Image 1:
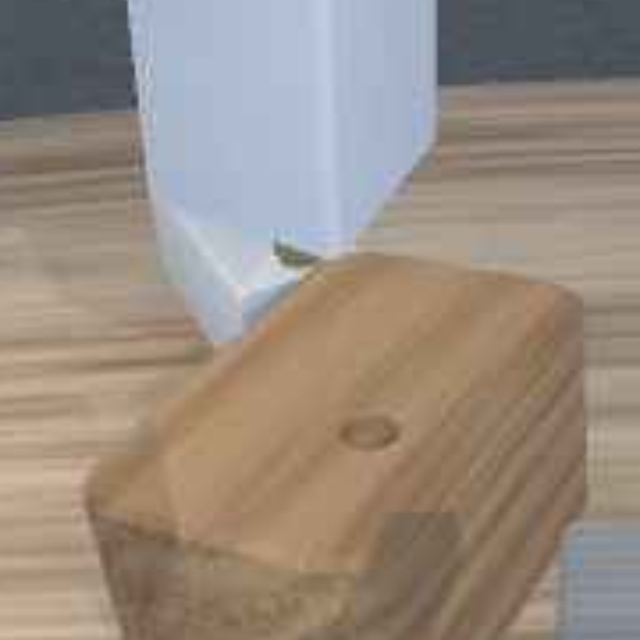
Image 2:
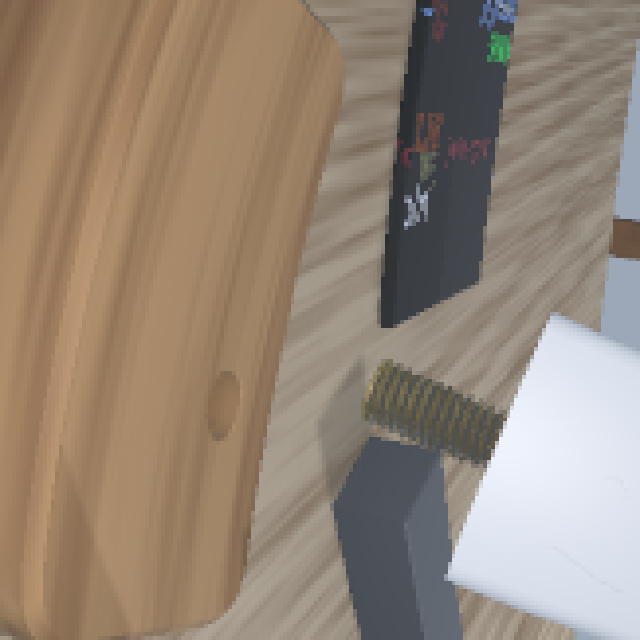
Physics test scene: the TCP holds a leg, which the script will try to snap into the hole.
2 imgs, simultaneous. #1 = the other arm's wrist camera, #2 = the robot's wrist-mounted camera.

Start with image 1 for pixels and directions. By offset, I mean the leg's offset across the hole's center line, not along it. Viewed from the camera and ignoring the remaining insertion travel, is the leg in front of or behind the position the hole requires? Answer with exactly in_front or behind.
behind
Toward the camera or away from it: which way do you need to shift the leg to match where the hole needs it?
Toward
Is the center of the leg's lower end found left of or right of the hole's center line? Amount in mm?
left, 7 mm
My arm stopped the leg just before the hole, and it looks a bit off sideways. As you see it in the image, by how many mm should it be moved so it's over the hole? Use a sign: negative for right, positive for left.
-7 mm
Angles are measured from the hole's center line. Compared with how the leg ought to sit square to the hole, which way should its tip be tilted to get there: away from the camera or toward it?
Toward it
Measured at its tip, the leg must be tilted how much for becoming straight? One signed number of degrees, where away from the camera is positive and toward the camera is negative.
-17°
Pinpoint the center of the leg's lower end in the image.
[301, 252]
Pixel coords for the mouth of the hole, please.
[371, 430]
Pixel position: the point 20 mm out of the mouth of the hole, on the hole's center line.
[357, 311]
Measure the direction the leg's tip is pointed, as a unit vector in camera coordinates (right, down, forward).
[-0.12, 0.65, 0.75]
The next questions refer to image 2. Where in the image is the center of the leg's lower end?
[373, 388]
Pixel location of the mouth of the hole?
[225, 405]
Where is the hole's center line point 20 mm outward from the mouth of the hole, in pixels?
[361, 433]
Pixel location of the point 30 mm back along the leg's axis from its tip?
[613, 491]
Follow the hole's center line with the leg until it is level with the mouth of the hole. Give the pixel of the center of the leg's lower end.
[190, 352]
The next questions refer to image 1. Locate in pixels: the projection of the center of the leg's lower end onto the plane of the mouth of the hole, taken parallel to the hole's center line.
[320, 398]
